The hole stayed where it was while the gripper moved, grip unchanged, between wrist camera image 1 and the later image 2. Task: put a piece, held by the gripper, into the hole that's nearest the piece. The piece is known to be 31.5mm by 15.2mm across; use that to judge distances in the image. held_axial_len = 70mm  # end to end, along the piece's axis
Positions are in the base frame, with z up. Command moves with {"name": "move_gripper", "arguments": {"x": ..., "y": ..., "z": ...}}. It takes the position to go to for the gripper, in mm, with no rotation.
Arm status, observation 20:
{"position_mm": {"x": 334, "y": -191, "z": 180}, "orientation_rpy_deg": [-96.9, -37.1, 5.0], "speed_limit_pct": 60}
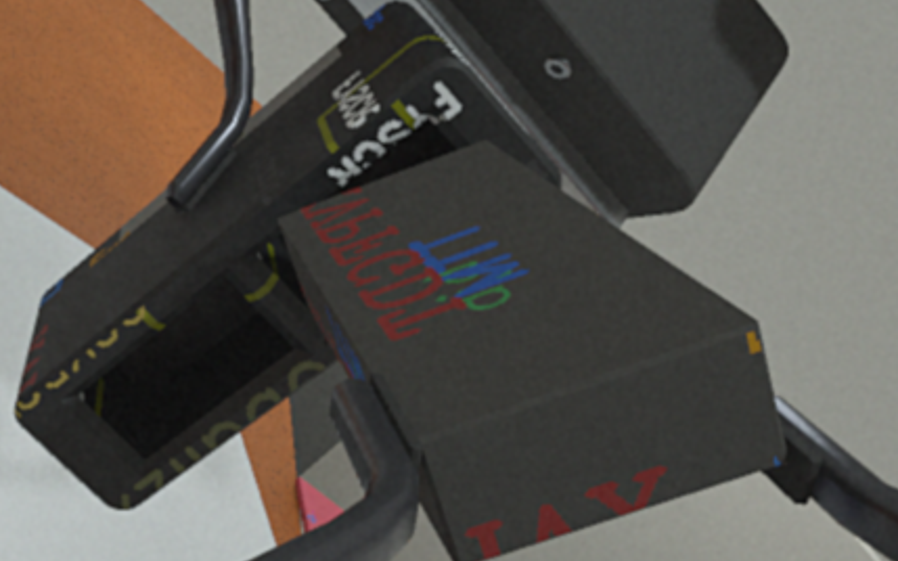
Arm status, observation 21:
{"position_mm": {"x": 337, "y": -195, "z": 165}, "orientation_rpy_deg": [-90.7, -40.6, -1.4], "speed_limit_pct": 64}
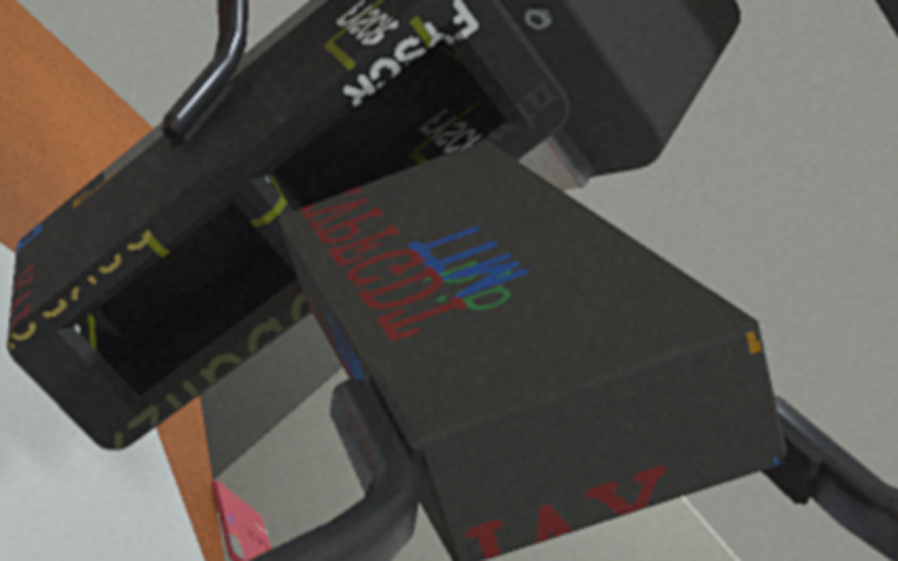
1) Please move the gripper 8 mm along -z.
{"name": "move_gripper", "arguments": {"x": 337, "y": -195, "z": 157}}

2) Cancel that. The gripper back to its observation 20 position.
{"name": "move_gripper", "arguments": {"x": 334, "y": -191, "z": 180}}
